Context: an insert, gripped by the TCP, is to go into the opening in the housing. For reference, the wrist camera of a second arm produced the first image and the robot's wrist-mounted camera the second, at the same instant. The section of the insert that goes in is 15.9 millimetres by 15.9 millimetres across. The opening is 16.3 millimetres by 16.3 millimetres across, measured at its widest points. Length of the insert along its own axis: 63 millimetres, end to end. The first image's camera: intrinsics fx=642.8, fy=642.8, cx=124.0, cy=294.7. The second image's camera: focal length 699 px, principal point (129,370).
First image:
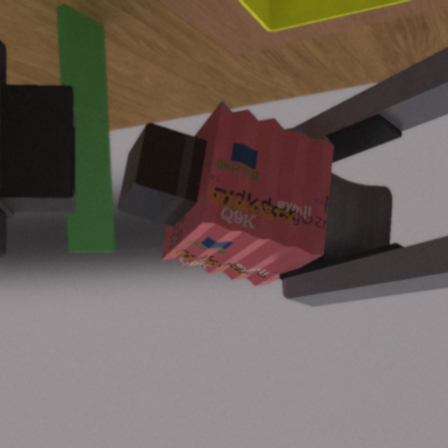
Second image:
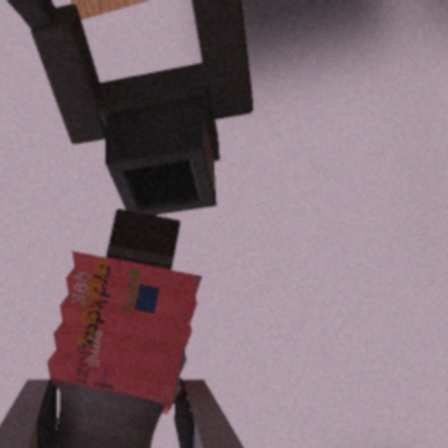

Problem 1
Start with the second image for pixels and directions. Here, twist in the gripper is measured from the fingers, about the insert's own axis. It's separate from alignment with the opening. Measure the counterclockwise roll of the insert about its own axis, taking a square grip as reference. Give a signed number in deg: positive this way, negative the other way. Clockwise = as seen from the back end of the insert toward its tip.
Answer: 1

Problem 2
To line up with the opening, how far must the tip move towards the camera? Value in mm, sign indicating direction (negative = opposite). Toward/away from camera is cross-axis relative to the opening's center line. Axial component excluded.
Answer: -2.3

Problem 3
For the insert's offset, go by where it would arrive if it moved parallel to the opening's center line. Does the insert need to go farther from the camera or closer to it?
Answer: Farther from the camera, by 2.3 mm.

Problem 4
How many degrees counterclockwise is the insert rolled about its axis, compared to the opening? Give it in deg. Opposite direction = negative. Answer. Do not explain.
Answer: -15

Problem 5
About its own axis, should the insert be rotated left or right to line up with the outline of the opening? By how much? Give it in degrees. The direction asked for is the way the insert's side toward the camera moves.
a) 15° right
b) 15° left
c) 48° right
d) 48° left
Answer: b

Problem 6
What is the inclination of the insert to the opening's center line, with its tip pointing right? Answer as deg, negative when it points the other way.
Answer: 12

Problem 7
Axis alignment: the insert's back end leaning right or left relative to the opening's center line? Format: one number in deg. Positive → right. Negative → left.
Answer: -12

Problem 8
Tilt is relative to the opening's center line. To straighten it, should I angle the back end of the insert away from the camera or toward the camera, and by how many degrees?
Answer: Toward the camera, 12 degrees

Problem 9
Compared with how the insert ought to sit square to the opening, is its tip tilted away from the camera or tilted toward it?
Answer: Toward it

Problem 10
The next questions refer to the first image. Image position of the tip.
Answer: (131,167)

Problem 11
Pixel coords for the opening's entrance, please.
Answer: (74,154)

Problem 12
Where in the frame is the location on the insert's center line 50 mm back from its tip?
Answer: (320,224)

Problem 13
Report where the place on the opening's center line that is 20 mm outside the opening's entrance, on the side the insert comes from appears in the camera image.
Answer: (158,155)

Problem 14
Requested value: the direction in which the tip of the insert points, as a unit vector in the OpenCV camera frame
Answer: [-0.95, -0.24, -0.21]

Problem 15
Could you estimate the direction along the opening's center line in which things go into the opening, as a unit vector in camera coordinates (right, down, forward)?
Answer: [-1.00, 0.00, -0.06]

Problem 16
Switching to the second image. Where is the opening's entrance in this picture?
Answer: (163,186)

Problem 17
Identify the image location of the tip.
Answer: (148,225)

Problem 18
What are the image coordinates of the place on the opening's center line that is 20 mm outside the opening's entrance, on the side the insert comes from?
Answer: (165,253)

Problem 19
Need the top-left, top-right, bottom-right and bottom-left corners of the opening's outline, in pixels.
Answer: (125,172), (189,162), (199,200), (140,209)

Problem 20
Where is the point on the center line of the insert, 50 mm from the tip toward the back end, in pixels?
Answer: (107,421)

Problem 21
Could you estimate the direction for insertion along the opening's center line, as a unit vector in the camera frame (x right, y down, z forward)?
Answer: [0.00, -0.93, 0.38]

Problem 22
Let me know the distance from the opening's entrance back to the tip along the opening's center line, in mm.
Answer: 13.4 mm

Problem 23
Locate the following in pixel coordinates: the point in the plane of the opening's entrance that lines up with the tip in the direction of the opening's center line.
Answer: (147,181)

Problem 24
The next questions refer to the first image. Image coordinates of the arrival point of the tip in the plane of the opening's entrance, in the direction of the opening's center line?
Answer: (74,166)

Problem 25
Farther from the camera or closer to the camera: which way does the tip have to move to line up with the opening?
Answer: farther

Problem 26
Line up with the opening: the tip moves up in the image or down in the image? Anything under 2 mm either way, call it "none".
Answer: up
